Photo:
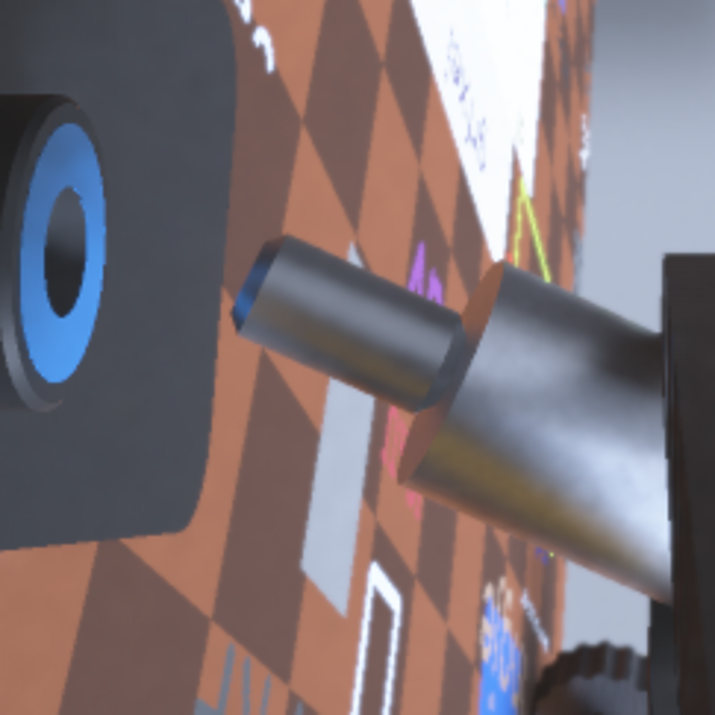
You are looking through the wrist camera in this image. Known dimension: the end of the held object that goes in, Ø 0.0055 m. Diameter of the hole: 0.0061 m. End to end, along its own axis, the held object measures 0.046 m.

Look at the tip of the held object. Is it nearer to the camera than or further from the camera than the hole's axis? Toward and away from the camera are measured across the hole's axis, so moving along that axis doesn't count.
further

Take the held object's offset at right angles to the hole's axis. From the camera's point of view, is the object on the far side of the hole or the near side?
The far side

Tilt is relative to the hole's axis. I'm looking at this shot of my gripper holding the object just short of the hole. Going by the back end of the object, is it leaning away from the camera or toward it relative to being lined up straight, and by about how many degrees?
Away from the camera, 10°

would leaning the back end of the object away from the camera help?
no
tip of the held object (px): (247, 276)
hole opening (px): (65, 251)
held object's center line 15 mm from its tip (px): (521, 402)
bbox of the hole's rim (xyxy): [42, 186, 85, 317]
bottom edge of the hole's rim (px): (61, 317)
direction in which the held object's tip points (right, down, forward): [-0.89, -0.44, -0.12]
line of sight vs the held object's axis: 89 degrees
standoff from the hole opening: 7.7 mm
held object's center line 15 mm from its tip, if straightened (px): (553, 282)
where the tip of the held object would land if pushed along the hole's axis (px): (91, 274)
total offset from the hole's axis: 4.2 mm
